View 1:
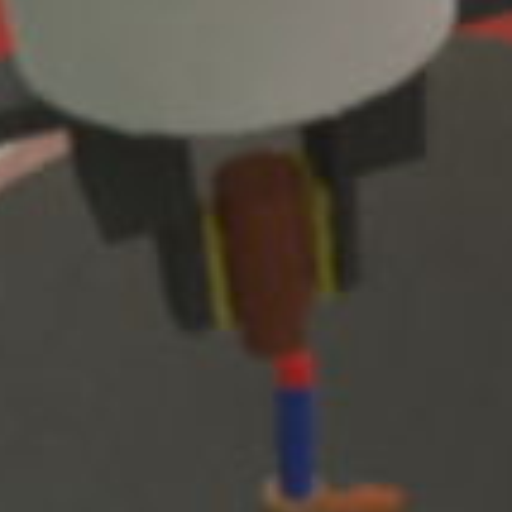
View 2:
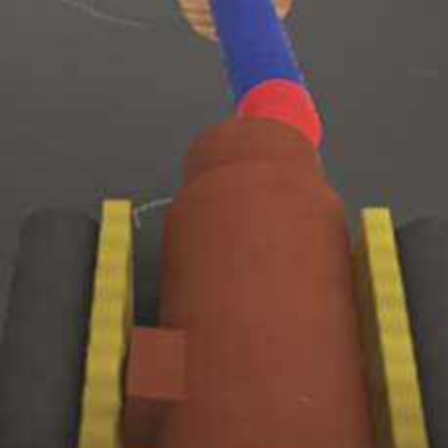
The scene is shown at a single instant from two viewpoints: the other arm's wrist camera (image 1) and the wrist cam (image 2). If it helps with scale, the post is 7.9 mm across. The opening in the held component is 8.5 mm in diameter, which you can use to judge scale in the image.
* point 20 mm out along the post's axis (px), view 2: (321, 265)
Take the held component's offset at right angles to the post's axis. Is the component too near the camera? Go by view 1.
Yes
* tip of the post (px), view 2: (281, 135)
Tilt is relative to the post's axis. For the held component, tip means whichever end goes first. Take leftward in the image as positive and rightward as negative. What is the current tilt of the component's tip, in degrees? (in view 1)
-4°
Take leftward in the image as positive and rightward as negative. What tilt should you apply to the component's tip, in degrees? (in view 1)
4°
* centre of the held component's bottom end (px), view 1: (274, 340)
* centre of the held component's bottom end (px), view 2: (252, 166)
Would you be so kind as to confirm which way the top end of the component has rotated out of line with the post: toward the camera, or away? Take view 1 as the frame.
Toward
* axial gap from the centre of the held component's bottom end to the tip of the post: 5 mm
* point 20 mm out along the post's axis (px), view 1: (291, 271)
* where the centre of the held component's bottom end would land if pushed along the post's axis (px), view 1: (274, 364)
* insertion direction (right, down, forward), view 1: [0.03, 0.76, 0.65]
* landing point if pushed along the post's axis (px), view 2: (244, 134)
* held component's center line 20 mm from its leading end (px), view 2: (259, 331)
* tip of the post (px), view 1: (292, 361)
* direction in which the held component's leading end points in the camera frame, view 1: [0.09, 0.65, 0.75]
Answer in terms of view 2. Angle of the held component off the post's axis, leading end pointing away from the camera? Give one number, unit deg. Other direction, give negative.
-5
